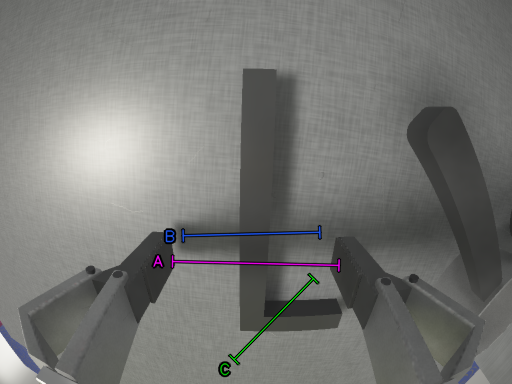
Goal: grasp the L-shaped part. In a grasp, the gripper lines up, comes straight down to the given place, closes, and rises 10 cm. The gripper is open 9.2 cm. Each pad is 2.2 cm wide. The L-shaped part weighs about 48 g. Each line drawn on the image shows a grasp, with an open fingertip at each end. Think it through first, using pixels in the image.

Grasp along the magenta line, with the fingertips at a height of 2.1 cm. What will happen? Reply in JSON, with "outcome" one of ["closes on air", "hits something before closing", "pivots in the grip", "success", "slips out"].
Open fingertips: (172, 261) and (338, 265)
Way in: clear.
Between the pads: nothing. They close 0.4 cm short of it.
Answer: {"outcome": "closes on air"}
